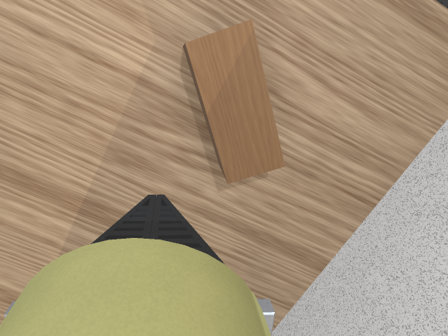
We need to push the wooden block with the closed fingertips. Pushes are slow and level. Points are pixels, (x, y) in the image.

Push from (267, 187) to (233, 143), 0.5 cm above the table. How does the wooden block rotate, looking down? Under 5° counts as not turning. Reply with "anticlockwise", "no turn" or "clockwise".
clockwise

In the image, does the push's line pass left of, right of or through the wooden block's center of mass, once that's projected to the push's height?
Left of it

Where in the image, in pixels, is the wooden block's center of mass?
(232, 105)
